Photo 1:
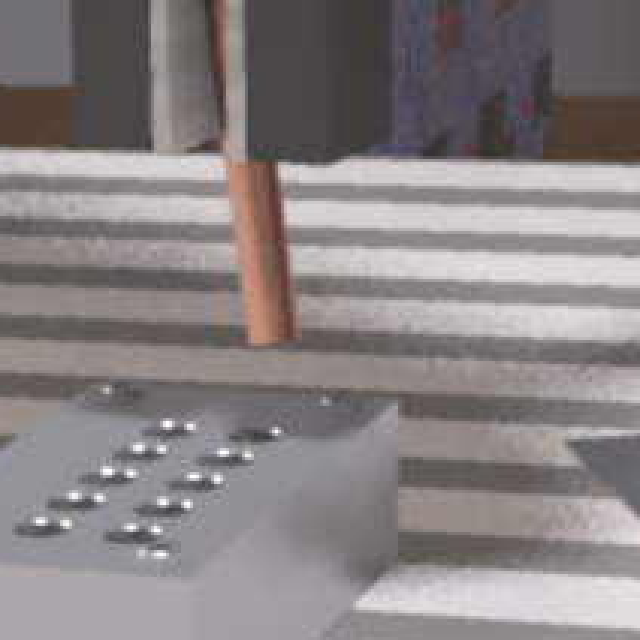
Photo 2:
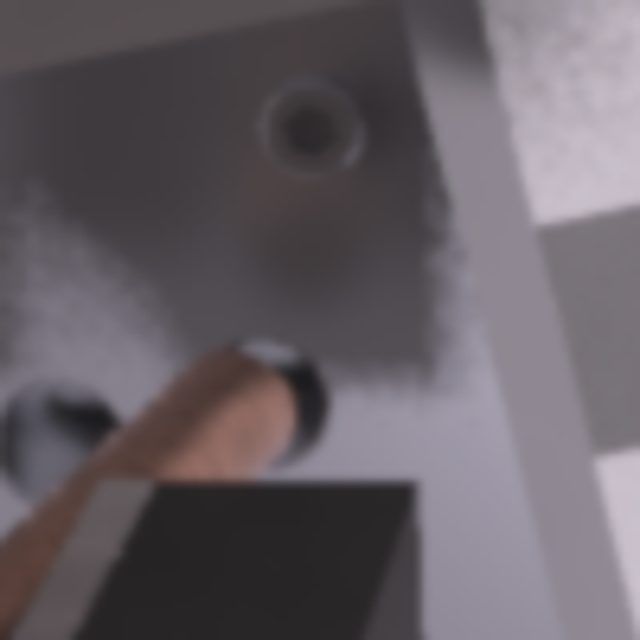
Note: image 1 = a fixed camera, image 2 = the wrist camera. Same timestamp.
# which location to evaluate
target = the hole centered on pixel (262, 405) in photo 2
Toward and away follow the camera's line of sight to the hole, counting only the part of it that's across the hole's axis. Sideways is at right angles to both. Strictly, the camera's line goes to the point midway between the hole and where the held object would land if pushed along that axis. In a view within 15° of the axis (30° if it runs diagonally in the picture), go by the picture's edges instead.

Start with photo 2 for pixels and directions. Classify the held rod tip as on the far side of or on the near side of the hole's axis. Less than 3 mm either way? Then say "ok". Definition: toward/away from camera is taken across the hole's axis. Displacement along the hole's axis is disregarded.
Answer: Near side
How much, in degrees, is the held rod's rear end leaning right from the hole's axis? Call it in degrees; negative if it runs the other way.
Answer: -9
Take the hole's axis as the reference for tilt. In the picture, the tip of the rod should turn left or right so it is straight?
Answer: left
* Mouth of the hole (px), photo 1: (253, 435)
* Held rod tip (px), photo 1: (274, 339)
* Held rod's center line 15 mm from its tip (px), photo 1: (257, 213)
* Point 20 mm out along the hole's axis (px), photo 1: (251, 270)
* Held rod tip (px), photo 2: (231, 411)
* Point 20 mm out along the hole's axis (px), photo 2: (184, 568)
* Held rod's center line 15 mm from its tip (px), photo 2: (115, 526)
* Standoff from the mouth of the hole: 11 mm
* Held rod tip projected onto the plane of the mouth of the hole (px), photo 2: (271, 330)
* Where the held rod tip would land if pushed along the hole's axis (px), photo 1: (275, 427)
